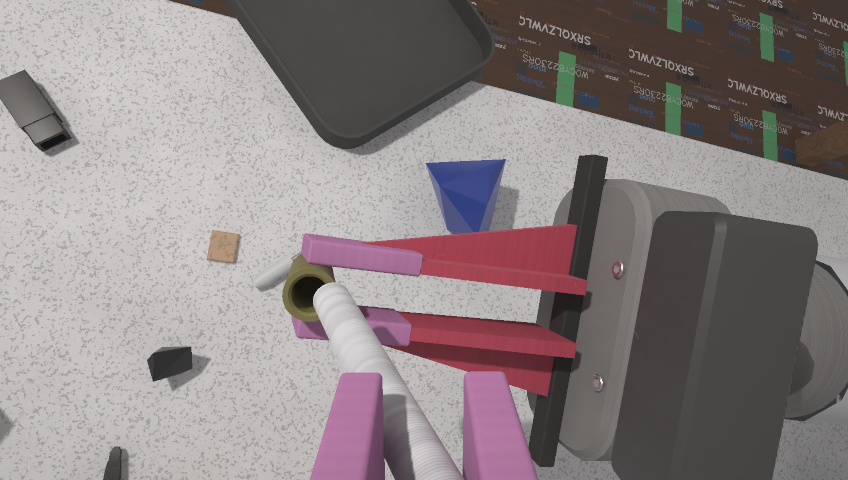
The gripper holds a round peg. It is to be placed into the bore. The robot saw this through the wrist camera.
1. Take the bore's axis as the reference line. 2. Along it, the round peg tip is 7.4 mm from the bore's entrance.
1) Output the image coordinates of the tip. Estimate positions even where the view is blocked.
[331, 299]
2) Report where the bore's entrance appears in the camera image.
[310, 295]
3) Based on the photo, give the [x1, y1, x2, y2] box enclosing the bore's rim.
[291, 276, 328, 313]
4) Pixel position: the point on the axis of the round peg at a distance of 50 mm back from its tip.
[409, 444]
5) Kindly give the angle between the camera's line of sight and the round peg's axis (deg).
31 degrees
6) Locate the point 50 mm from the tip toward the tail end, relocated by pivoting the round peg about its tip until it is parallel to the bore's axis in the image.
[340, 365]
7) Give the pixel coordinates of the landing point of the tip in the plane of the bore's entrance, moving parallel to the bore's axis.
[330, 293]
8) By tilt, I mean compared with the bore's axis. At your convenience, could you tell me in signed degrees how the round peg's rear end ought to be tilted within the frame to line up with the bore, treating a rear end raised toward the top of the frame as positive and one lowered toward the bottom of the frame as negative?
+17°
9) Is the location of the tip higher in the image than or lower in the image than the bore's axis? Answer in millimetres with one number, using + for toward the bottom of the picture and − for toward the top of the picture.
-0.2
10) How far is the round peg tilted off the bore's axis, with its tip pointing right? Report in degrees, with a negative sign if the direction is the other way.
-12
